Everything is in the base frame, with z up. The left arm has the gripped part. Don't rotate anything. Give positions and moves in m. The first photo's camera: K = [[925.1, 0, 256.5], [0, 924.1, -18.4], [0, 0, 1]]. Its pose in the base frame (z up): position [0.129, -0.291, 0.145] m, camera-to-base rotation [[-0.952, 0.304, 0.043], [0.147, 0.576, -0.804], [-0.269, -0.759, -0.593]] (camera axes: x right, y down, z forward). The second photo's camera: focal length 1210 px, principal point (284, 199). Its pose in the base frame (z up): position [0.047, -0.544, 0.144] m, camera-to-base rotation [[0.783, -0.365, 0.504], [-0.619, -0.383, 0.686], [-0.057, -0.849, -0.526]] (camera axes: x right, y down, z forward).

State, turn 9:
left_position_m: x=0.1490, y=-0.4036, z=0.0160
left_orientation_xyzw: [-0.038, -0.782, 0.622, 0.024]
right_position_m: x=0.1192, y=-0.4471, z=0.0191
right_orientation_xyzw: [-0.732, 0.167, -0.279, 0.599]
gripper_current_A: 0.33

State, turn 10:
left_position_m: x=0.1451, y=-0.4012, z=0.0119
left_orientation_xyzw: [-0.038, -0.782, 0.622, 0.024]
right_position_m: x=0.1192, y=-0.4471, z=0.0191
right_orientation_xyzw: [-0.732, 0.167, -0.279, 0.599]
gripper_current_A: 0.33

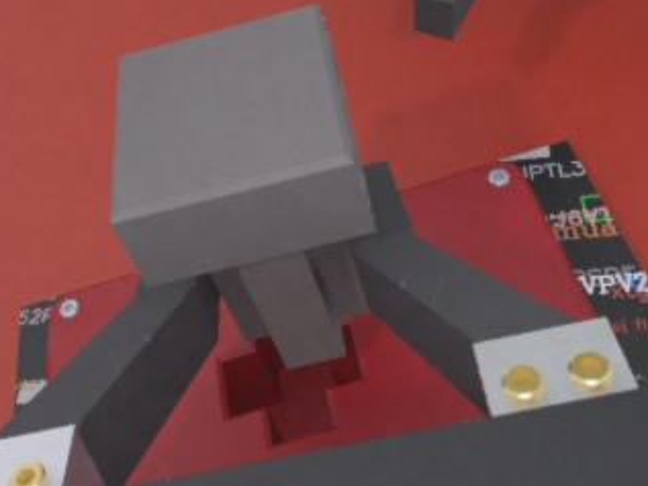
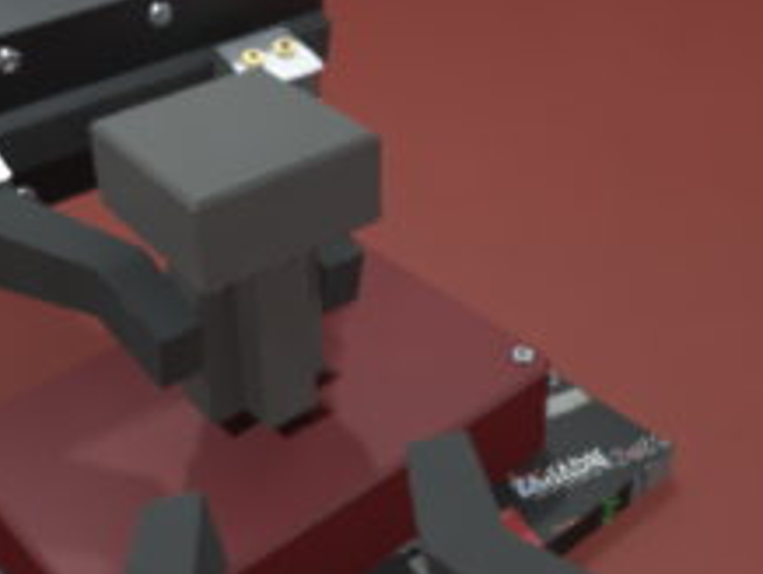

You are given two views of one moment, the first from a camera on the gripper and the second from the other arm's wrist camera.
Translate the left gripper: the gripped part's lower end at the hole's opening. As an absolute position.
x=0.1524, y=-0.3953, z=0.0032

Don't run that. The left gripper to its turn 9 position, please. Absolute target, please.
x=0.1490, y=-0.4036, z=0.0160

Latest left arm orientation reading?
[-0.038, -0.782, 0.622, 0.024]
